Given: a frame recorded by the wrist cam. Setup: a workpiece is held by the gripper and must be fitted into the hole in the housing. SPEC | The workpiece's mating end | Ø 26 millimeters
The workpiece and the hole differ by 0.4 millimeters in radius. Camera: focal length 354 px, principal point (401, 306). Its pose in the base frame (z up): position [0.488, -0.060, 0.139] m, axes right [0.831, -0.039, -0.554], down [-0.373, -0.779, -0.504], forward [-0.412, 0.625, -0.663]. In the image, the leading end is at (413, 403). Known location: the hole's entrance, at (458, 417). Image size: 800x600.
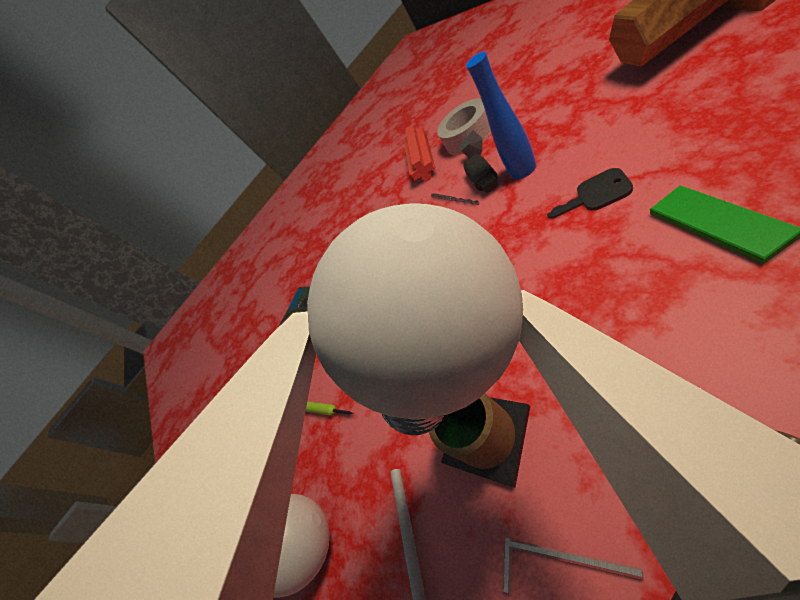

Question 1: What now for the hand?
Tilt the workpiece's rear end 21 degrees down in the image and 25 degrees farther from the camera, pivoting on its leading end. Move the workpiece 5.0 mm up in the image and 2.5 mm farther from the camera. Then guide it straight in.
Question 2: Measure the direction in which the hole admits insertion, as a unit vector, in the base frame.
[0.00, 0.00, -1.00]
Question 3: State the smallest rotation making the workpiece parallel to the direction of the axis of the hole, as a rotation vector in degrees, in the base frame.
[0, -32, 0]
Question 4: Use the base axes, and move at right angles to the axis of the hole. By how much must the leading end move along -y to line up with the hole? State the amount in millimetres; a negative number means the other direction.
-5.4
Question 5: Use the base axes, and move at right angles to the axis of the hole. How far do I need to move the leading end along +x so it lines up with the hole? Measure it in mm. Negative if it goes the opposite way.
1.5
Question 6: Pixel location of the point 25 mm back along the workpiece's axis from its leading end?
(413, 372)
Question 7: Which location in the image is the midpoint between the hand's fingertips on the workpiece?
(410, 310)
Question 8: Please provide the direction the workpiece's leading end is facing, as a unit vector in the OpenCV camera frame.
[0.02, 0.63, 0.78]
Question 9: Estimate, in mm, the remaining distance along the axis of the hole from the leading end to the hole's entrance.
37.6 mm
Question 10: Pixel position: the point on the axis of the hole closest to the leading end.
(415, 389)
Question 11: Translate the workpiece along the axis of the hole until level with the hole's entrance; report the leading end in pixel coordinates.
(457, 430)
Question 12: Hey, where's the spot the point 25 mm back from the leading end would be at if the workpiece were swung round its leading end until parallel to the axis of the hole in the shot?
(373, 379)
